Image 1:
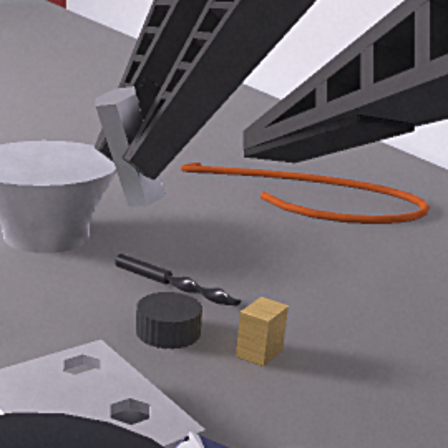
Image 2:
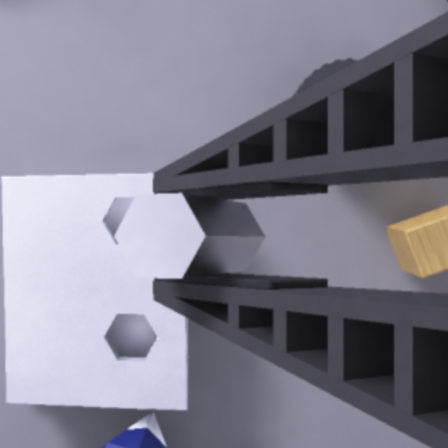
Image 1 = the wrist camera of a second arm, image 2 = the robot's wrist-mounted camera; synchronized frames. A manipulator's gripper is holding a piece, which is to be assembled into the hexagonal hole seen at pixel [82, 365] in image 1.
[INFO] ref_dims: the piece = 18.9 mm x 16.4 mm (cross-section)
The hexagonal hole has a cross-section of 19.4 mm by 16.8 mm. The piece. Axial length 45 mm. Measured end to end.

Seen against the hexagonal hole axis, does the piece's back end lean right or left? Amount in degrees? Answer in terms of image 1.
17 degrees left

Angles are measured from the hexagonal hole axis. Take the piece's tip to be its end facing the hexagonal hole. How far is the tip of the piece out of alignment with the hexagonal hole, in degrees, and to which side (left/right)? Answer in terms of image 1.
17 degrees, right

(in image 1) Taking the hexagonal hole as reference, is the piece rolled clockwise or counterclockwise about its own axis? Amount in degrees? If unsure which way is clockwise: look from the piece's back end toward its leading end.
0 degrees

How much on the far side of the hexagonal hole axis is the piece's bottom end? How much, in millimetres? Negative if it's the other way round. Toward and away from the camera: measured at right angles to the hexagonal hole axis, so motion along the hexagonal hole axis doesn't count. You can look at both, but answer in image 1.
15

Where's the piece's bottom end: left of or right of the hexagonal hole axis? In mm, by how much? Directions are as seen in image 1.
28 mm right

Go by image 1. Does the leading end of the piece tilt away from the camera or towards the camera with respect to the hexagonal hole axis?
away

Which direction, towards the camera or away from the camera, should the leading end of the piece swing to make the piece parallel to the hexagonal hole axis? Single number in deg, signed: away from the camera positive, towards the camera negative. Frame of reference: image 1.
-6
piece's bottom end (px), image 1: [146, 196]
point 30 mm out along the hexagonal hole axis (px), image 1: [81, 307]
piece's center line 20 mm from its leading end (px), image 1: [132, 154]
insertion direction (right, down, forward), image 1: [-0.03, 0.88, 0.47]
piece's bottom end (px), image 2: [227, 236]
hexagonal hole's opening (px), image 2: [129, 220]
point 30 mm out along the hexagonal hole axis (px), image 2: [119, 224]
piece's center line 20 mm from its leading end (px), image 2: [200, 236]
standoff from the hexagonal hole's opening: 76 mm
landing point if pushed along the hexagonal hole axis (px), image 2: [221, 223]
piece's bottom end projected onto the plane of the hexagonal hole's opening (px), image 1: [141, 348]
